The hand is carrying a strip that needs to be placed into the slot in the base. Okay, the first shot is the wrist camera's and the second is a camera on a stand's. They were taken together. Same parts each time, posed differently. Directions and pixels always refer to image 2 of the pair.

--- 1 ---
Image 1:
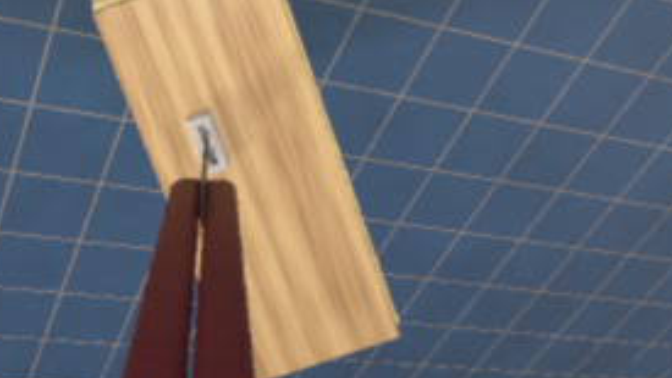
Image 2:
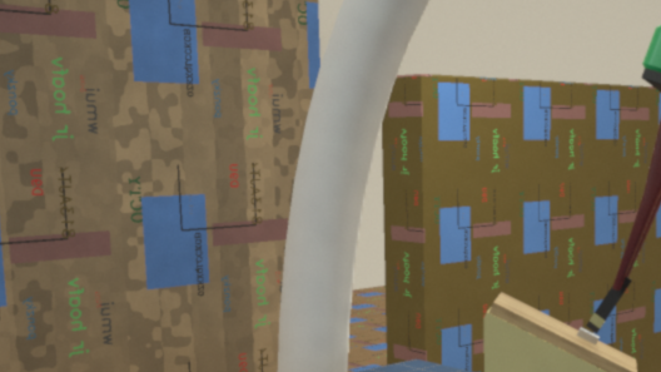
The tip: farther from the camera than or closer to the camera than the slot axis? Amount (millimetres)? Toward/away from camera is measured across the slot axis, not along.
0.3 mm farther
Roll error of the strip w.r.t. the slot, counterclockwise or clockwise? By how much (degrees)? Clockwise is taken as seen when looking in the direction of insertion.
21° clockwise

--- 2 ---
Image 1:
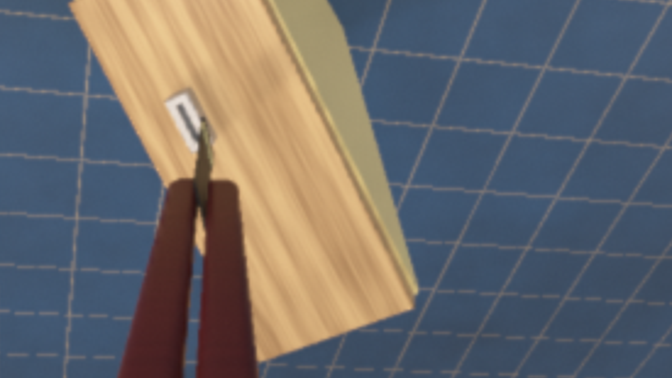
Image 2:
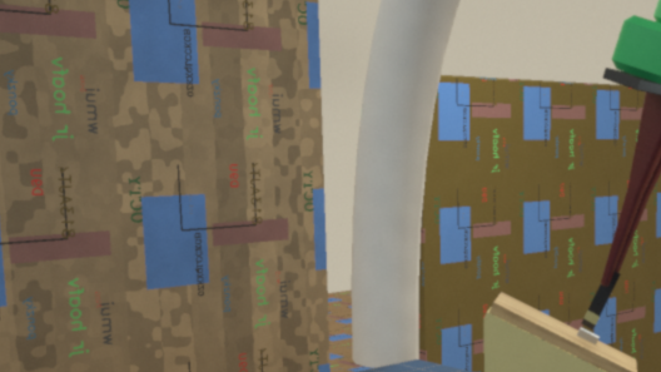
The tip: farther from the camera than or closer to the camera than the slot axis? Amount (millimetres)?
3.9 mm closer
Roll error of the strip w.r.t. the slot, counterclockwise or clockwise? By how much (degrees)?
14° clockwise
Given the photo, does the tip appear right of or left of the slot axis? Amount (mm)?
3.2 mm left

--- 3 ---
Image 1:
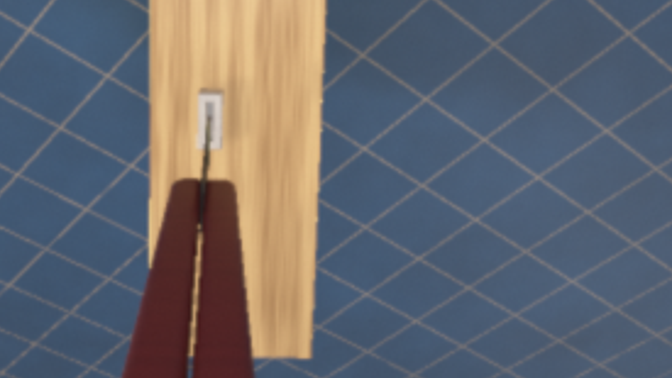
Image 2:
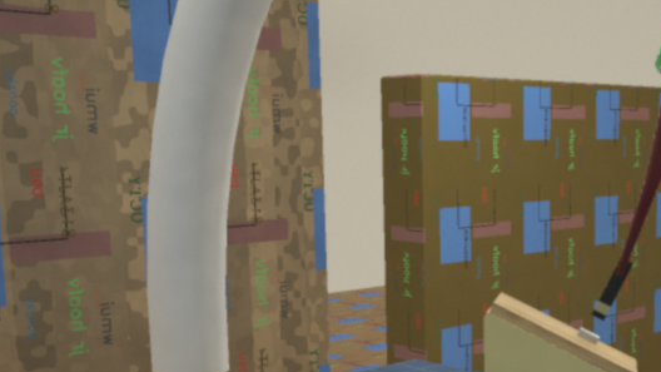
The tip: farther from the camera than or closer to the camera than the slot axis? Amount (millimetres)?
0.0 mm
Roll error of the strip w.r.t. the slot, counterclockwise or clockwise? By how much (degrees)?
0°
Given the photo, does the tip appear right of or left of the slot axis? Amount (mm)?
0.0 mm

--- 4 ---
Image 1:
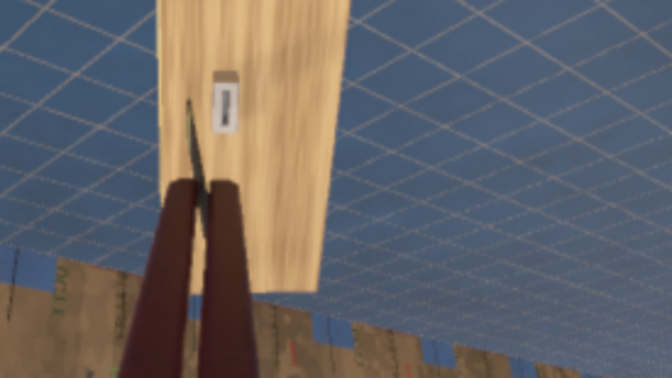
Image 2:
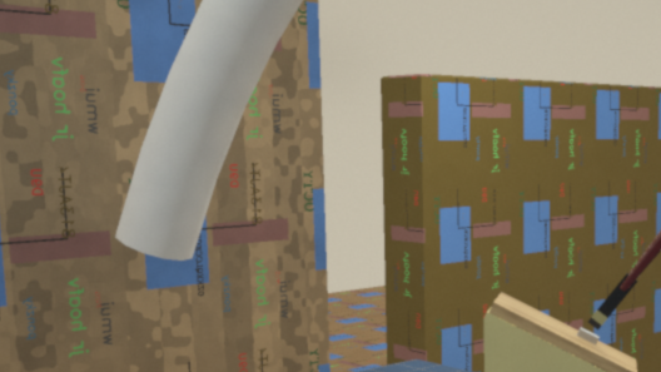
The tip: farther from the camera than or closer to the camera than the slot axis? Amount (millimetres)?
8.2 mm farther
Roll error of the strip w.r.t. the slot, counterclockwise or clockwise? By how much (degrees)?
1° clockwise
